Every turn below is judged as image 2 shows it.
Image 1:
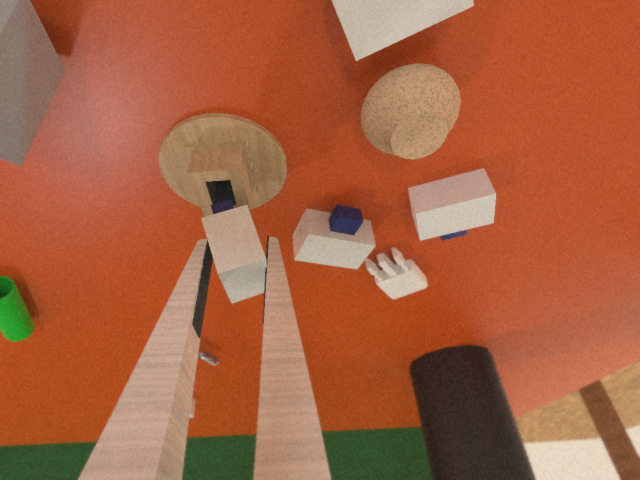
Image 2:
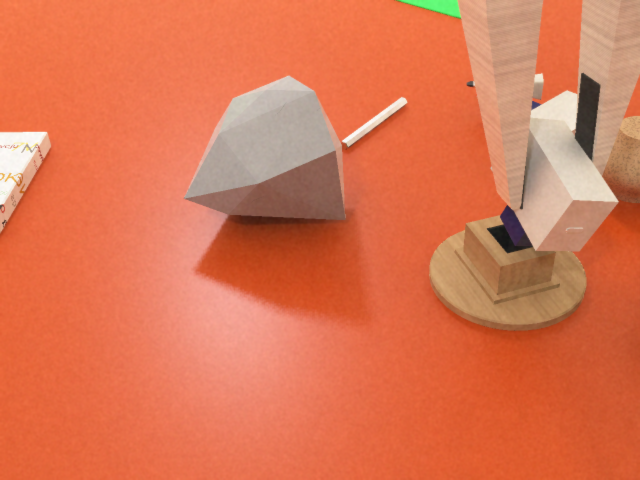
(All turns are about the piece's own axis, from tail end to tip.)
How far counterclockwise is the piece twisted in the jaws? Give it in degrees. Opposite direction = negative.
-3
